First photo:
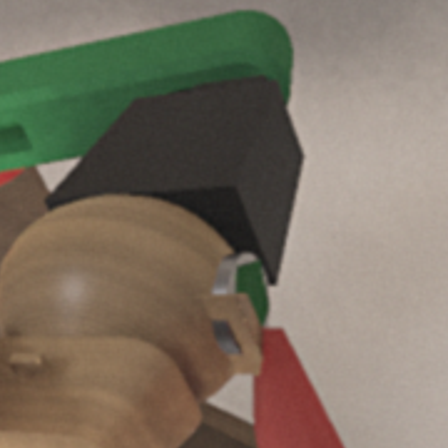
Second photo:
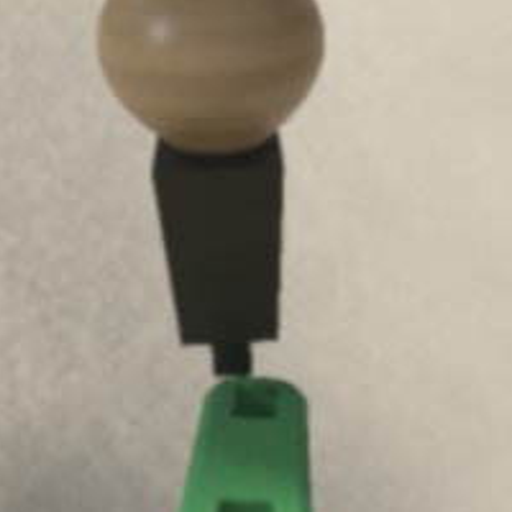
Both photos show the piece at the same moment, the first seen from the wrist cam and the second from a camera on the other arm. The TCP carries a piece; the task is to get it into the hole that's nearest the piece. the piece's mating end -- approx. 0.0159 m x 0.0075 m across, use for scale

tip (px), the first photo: (235, 94)
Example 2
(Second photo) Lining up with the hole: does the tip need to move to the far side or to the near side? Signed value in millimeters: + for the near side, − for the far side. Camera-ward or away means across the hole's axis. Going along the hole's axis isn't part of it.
7.6
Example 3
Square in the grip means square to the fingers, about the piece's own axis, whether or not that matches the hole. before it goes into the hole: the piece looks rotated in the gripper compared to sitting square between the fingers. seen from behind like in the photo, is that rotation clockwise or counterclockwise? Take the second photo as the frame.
counterclockwise
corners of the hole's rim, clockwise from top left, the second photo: (234, 385), (277, 387), (276, 419), (230, 417)
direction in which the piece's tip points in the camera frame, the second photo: [0.02, 0.86, 0.51]
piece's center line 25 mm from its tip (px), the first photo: (192, 176)
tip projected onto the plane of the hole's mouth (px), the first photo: (238, 76)
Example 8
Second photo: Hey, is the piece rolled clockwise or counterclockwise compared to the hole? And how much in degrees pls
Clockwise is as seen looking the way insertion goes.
3° counterclockwise
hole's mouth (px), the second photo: (254, 401)
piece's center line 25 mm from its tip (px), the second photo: (224, 231)
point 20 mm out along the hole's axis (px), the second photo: (258, 294)
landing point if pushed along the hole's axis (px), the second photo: (231, 386)
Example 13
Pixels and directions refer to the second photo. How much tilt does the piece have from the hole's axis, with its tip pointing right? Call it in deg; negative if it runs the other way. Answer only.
5
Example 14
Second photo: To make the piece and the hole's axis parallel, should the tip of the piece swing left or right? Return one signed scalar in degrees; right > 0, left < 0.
-5
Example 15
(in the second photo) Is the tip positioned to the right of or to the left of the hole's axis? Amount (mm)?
4.3 mm left
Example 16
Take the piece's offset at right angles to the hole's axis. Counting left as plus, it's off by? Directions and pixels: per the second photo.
4.3 mm
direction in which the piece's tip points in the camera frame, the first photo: [0.34, -0.62, 0.71]
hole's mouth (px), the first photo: (208, 101)
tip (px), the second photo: (232, 356)
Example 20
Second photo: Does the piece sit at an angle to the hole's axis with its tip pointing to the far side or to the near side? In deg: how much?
11° to the far side
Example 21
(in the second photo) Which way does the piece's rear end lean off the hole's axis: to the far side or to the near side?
near side
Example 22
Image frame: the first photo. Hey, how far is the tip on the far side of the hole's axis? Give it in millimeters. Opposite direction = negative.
-7.2
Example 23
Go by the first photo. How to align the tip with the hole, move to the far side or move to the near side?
far side
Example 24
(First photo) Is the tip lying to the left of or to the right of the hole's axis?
right
